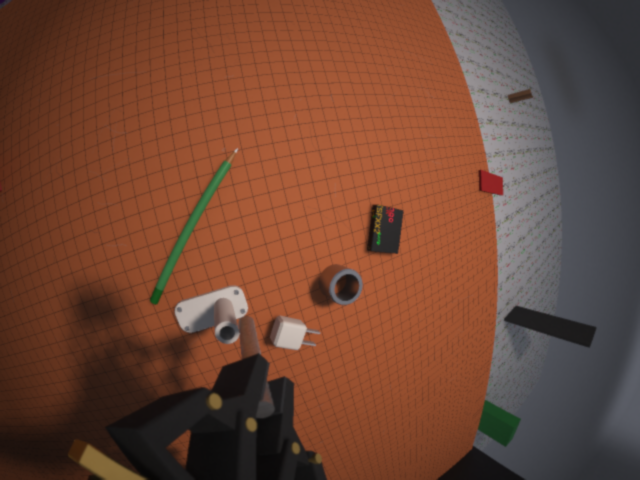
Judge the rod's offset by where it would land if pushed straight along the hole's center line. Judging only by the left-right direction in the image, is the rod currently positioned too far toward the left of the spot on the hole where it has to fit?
No

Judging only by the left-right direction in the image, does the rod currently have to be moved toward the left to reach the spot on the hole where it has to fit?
Yes

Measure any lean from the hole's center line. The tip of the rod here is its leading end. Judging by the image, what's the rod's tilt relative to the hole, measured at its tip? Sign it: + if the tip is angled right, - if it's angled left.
5°

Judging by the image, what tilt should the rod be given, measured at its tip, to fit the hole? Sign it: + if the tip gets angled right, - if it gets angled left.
-5°

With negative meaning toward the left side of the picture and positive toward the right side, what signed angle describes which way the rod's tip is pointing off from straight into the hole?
+5°

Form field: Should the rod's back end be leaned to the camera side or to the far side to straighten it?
The back end should be leaned 4° to the camera side.

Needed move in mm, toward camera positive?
-8.2 mm

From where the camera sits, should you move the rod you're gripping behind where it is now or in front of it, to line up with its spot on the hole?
Behind
